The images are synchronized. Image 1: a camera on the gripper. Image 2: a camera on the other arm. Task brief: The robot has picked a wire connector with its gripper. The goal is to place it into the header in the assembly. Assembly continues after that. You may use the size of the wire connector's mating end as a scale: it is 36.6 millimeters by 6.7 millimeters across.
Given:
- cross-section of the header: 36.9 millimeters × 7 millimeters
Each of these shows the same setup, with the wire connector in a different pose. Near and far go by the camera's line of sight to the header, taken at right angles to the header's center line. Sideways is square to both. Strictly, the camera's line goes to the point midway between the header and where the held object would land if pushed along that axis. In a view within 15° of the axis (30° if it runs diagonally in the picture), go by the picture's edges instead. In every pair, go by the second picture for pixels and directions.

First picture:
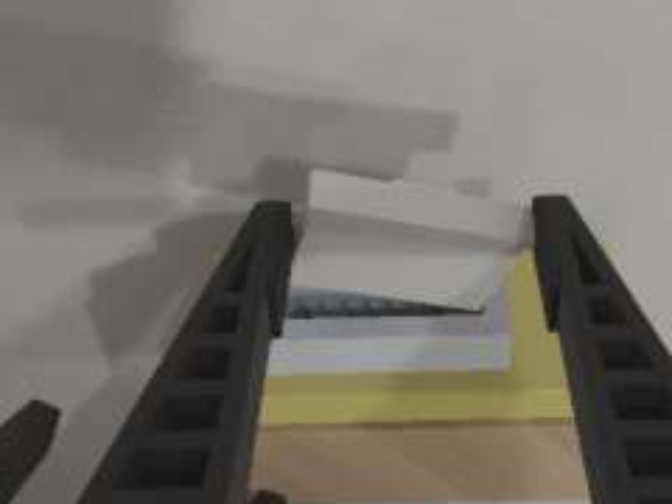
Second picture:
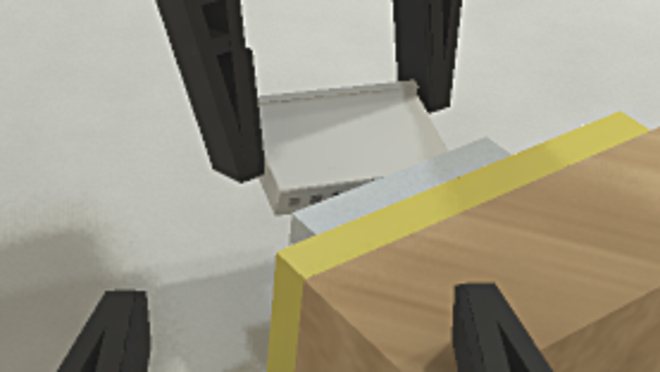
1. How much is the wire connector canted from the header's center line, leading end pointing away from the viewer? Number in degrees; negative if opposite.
-6
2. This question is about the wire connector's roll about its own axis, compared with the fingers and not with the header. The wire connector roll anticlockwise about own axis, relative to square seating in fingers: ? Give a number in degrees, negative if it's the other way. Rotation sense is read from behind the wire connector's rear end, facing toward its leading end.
-1
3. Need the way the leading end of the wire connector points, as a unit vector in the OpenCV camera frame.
[0.32, 0.71, -0.62]

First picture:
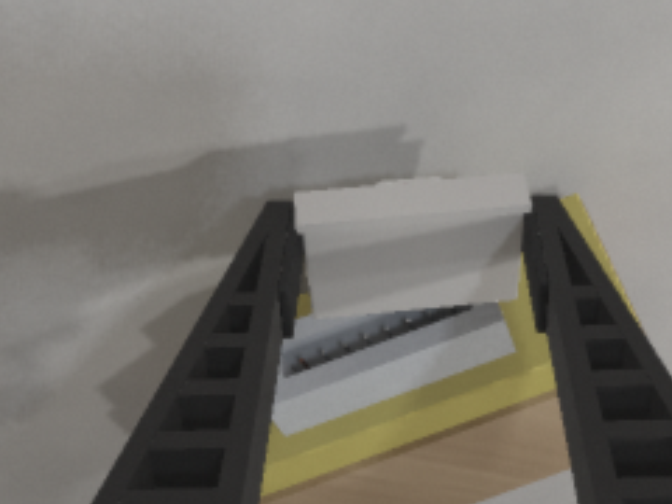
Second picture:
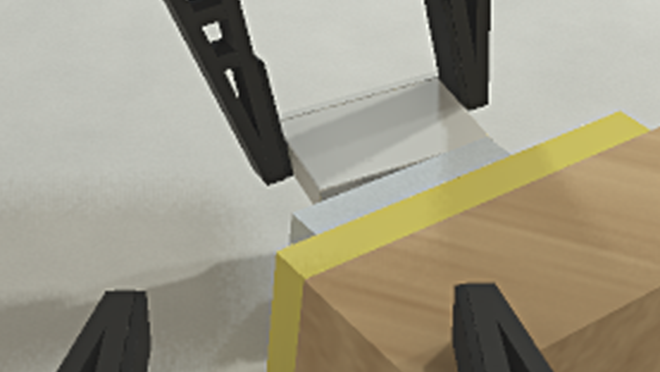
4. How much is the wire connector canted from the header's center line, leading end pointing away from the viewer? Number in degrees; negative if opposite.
-11
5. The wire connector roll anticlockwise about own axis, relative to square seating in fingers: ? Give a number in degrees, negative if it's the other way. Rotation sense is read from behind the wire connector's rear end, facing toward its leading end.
5
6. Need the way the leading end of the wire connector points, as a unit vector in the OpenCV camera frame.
[0.38, 0.59, -0.71]

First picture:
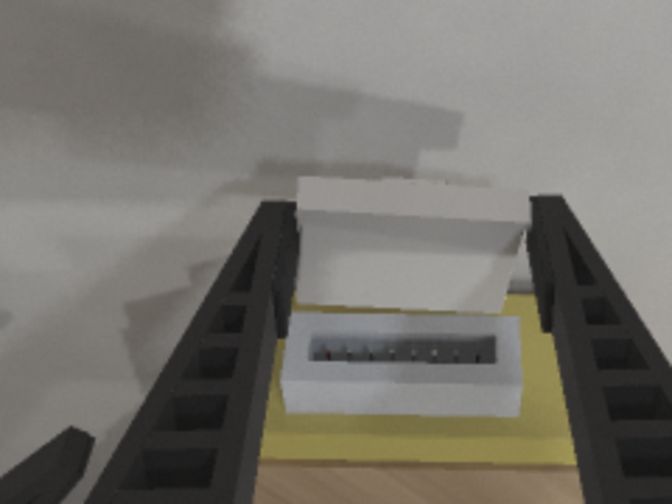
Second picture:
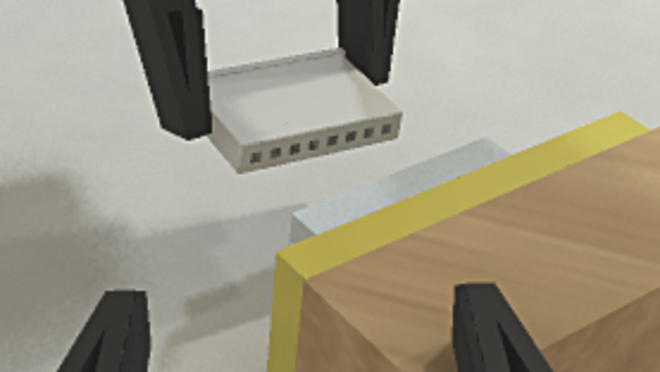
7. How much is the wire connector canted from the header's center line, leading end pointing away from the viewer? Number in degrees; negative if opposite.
-4
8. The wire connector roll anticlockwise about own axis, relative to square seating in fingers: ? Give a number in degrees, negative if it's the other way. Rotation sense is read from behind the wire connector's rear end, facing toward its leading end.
0
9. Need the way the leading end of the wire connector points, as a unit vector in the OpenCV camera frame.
[0.50, 0.58, -0.65]

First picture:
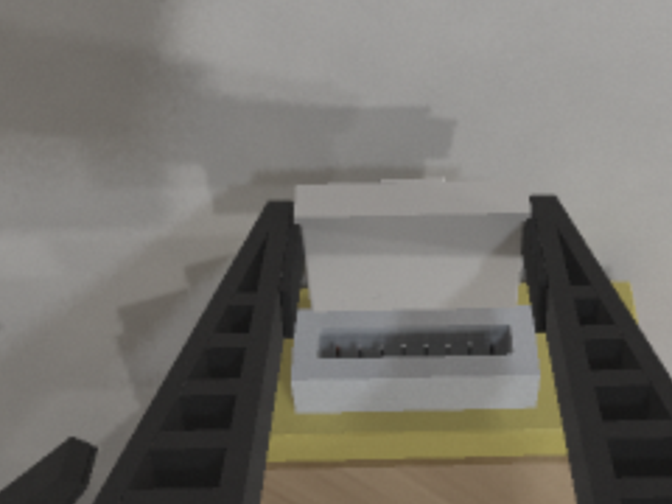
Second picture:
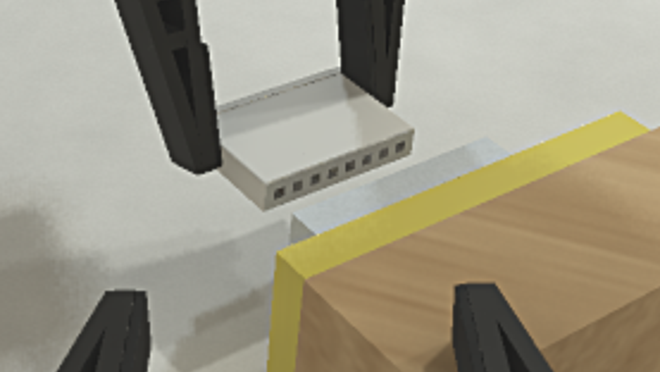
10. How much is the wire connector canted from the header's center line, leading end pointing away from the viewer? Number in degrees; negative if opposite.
0
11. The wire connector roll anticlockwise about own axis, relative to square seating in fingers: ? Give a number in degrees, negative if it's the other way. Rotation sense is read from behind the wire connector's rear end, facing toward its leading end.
0
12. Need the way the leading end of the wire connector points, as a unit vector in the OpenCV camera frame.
[0.60, 0.53, -0.59]

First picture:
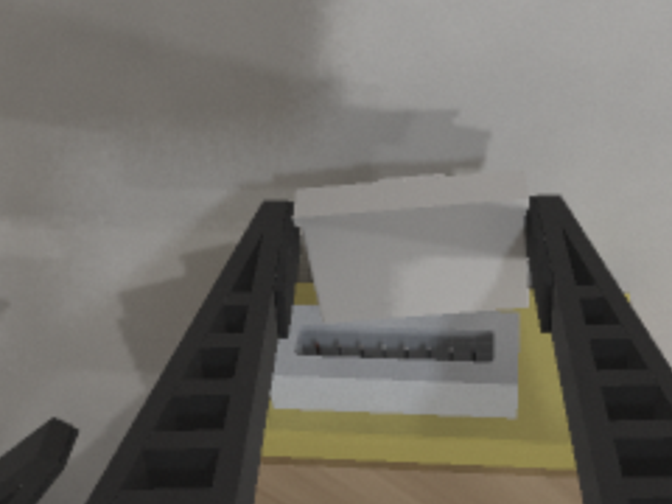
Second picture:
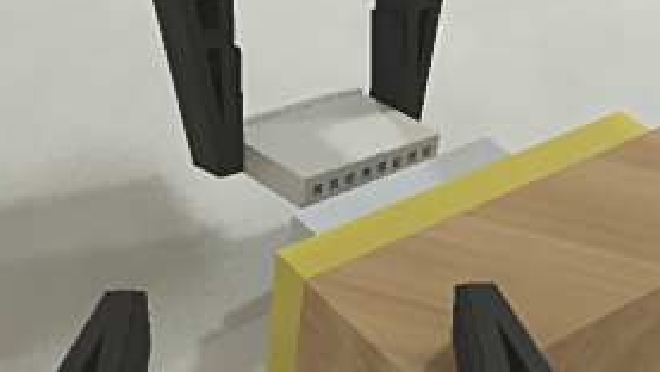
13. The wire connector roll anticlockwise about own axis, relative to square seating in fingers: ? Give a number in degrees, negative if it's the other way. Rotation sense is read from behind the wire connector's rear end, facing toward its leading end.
0
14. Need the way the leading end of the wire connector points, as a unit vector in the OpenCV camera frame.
[0.66, 0.42, -0.62]
